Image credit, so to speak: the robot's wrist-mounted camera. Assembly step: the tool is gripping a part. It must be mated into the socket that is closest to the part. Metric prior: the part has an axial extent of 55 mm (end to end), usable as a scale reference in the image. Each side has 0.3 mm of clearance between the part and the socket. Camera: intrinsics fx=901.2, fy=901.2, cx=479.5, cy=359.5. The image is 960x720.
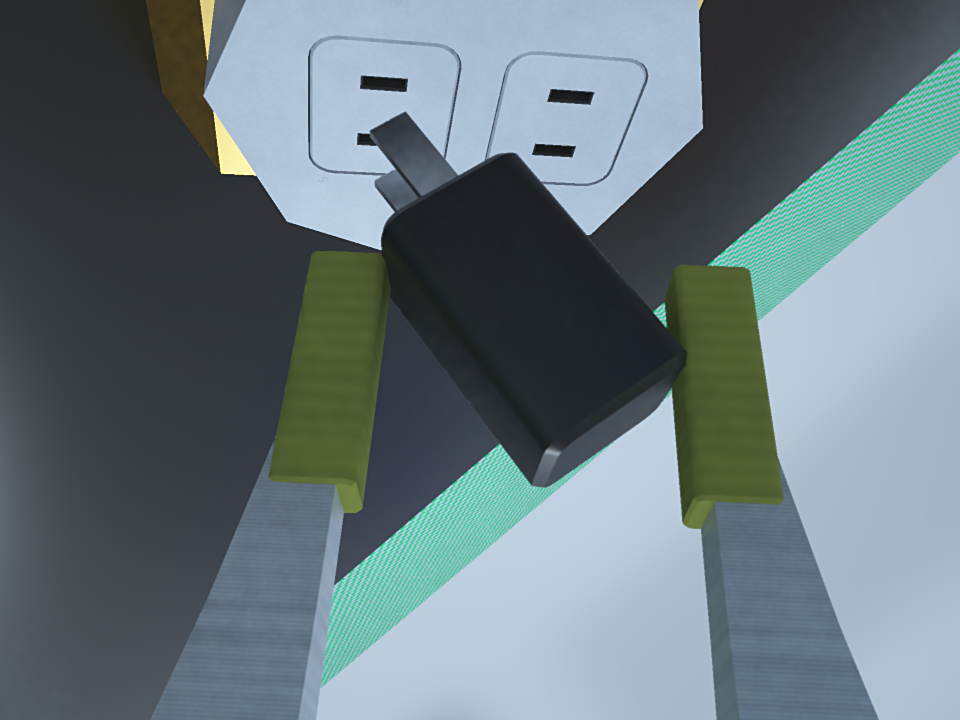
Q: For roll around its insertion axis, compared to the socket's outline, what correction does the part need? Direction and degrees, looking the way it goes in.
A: Clockwise 9°
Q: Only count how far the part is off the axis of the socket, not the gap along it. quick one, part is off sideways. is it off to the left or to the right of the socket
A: to the right
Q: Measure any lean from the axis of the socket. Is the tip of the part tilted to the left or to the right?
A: The tip is tilted to the left.
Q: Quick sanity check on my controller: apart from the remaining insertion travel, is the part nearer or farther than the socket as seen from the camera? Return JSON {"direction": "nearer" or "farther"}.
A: {"direction": "nearer"}
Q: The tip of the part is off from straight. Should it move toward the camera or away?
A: away
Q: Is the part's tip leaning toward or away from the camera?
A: It's leaning toward the camera.
